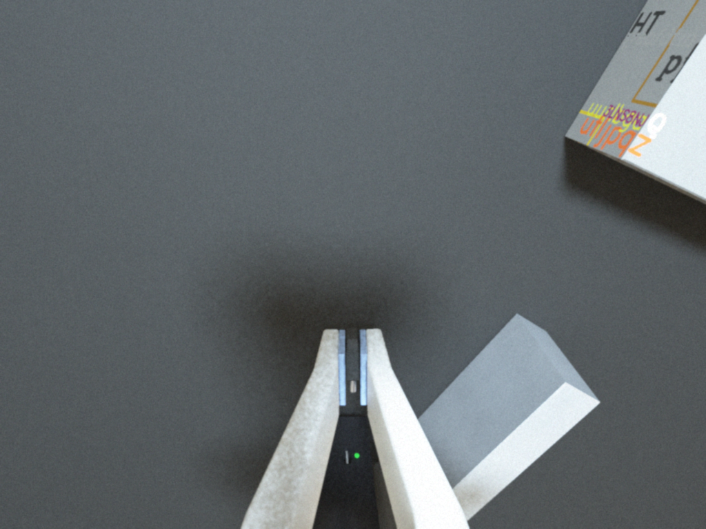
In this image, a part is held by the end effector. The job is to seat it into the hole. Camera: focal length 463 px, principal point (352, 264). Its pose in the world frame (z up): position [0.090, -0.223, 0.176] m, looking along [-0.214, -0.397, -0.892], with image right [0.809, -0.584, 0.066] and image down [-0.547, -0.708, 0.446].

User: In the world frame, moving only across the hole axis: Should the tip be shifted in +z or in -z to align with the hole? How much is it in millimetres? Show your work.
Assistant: Move right ≈ -0.3 mm, along [0.77, -0.63, 0.12]
Move away from the camera ≈ -0.9 mm, along [0.09, -0.07, -0.99]
z: -0.3 × 0.12 + -0.9 × -0.99 = 0.9 mm
Answer: +z, 0.9 mm

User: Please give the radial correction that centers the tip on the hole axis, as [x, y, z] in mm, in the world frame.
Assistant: [-0.3, 0.2, 0.9]

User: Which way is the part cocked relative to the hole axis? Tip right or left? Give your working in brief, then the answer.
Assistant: Tip at (352, 386)
20 mm back along its center line: (352, 343)
If it were straight, that would be at (356, 346)
The difference has a component of 3.7 px left
At about 2.56 px/mm, that's 3.7 / 2.56 = 1.4 mm
Its rear end leans asin(1.4 / 20) = 4° that way, so its tip points right
Answer: right

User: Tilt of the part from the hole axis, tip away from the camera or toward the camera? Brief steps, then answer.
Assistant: If it were straight, the part would be seen about 49° from end-on
It's seen about 54° from end-on
Its rear end leans 54 - 49 = 5° away from the camera, so its tip points toward the camera
Answer: toward

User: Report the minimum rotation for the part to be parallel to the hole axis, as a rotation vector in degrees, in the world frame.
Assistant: [4, -4, -4]

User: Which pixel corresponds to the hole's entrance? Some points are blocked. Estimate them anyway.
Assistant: (347, 455)

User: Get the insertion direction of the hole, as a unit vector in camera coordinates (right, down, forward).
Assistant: [-0.06, 0.89, 0.44]

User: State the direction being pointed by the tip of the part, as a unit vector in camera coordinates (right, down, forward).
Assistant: [0.01, 0.93, 0.36]

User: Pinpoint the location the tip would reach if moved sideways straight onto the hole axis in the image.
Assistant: (352, 388)

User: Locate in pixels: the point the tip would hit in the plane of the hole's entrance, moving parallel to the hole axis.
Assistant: (347, 454)

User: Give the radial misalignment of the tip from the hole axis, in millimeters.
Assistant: 0.9 mm
